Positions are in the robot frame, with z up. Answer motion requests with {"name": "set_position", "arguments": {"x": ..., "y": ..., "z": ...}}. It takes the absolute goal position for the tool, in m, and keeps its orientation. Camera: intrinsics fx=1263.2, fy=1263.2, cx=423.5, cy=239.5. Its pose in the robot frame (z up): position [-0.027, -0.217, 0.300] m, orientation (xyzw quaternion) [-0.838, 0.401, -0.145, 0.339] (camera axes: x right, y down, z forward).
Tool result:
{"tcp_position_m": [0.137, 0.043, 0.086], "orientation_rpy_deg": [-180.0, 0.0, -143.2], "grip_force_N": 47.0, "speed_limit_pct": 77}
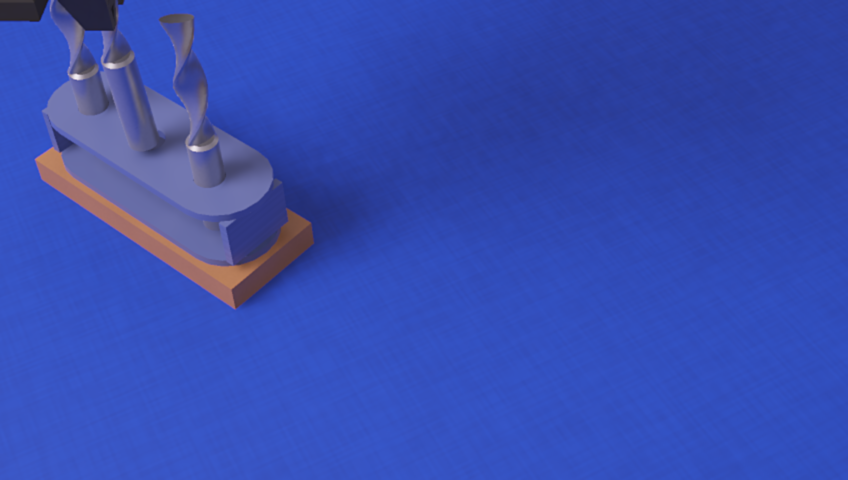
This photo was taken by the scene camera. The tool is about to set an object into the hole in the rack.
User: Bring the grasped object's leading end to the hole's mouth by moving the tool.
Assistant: {"name": "set_position", "arguments": {"x": 0.140, "y": 0.045, "z": 0.084}}
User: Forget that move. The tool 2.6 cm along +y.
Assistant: {"name": "set_position", "arguments": {"x": 0.137, "y": 0.069, "z": 0.086}}
